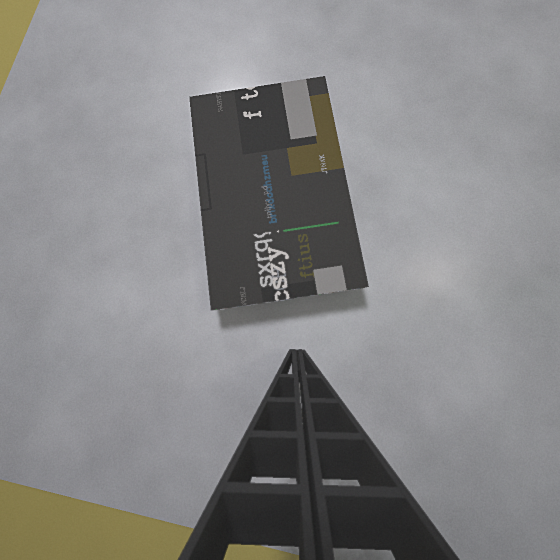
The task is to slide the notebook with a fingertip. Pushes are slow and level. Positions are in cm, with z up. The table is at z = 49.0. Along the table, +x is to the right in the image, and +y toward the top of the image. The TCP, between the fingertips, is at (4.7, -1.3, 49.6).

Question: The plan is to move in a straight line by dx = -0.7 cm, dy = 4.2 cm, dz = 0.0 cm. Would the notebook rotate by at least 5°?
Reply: No.
